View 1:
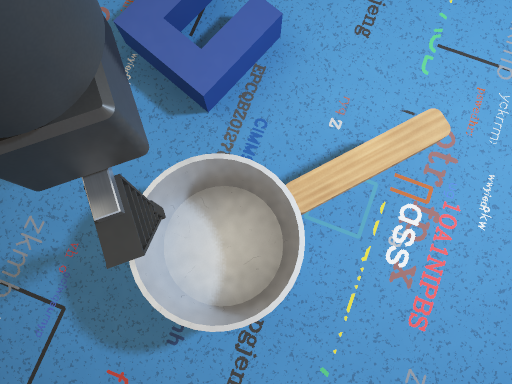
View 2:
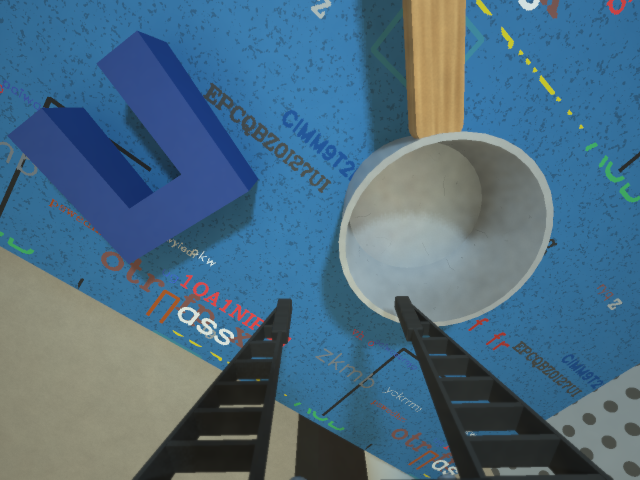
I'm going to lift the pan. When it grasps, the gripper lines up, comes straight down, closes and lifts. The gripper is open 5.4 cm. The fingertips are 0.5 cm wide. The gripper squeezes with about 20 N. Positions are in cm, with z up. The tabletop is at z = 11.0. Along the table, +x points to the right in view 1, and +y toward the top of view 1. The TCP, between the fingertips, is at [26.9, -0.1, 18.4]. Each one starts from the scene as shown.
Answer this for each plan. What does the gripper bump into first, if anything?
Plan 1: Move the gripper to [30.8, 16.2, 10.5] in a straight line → The pan
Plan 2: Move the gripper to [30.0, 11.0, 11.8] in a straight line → The pan
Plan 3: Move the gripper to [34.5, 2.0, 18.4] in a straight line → Nothing
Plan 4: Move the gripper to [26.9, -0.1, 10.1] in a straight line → The pan
